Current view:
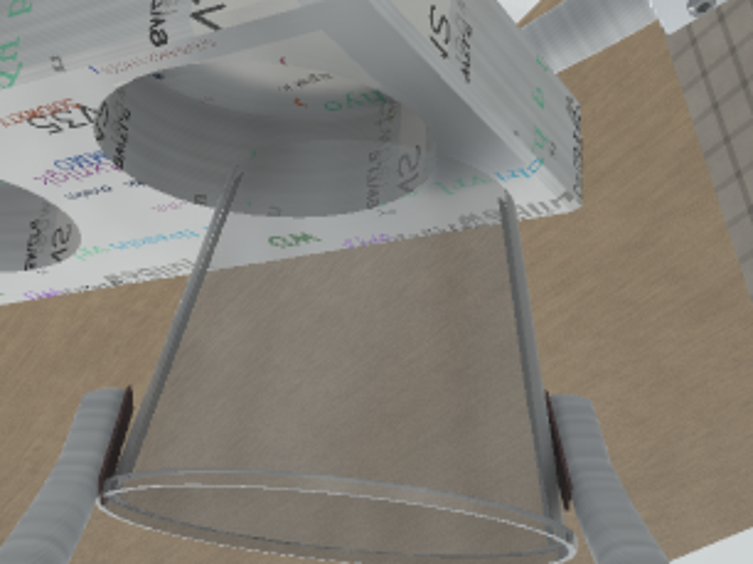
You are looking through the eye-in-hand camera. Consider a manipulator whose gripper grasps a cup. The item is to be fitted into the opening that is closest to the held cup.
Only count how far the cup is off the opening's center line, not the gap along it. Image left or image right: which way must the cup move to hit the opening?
Image left
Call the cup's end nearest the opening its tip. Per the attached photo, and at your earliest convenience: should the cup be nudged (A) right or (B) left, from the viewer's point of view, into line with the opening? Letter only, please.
B
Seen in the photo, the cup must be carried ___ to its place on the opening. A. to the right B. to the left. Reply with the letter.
B
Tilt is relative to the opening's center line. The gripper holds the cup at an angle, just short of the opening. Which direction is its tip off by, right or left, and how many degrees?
Right, 3 degrees
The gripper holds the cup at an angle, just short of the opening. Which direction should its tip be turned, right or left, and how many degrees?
Left, 3 degrees
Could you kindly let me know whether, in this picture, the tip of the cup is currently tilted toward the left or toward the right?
The tip is tilted toward the right.
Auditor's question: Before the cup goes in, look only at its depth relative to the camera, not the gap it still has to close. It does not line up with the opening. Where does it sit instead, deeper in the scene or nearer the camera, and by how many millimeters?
Nearer the camera, 4.0 mm
